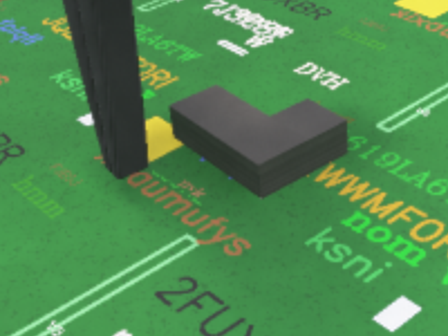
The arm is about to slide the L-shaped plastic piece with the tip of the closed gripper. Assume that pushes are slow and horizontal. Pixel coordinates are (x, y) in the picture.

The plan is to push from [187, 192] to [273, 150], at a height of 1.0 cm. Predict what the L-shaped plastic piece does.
It slides, and turns counterclockwise by about 30° (seen from above).
